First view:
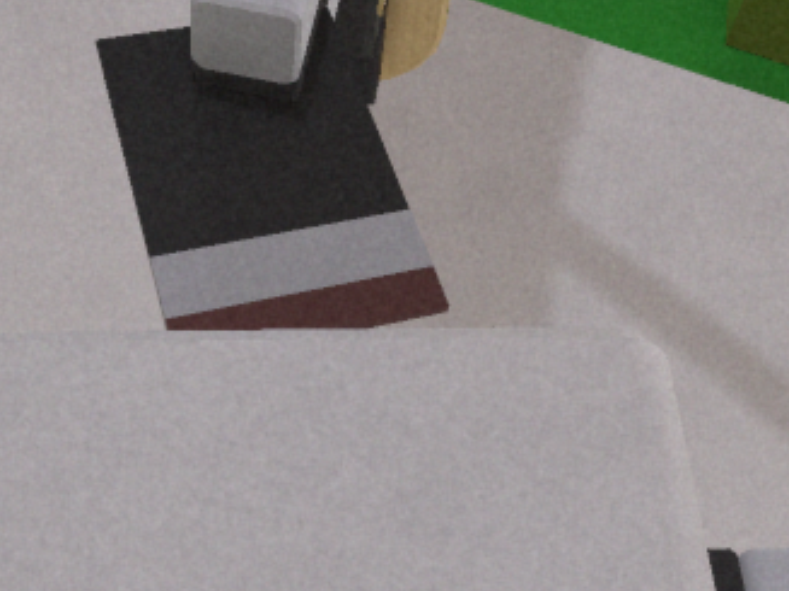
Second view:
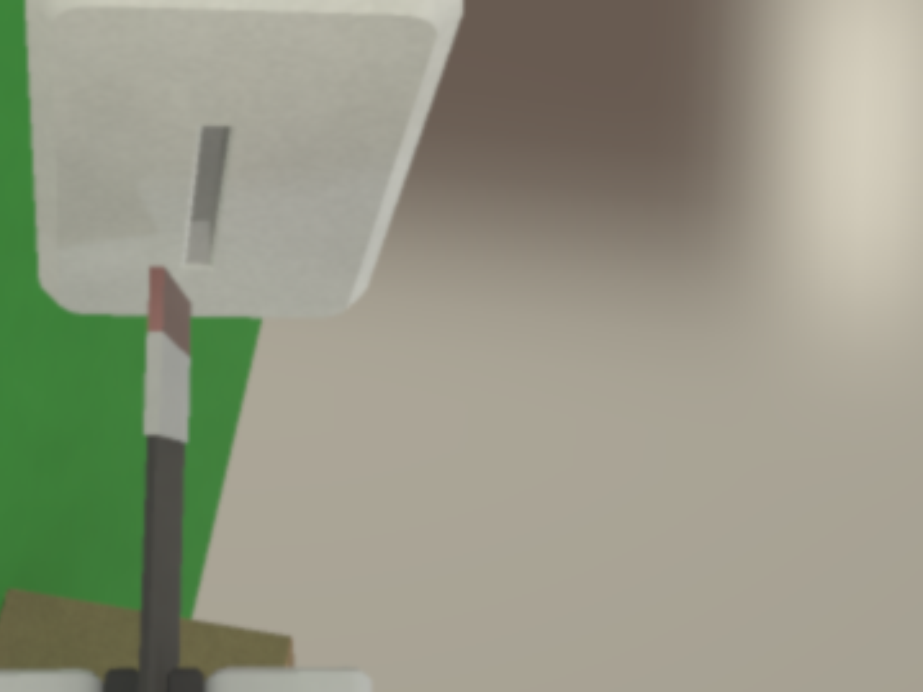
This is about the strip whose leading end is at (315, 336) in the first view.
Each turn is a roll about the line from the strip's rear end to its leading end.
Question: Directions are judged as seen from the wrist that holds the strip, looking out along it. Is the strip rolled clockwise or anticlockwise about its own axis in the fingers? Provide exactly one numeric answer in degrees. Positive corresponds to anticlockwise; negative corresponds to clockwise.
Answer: +5
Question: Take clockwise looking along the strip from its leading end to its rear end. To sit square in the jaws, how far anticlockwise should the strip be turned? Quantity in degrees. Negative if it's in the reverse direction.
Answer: +5
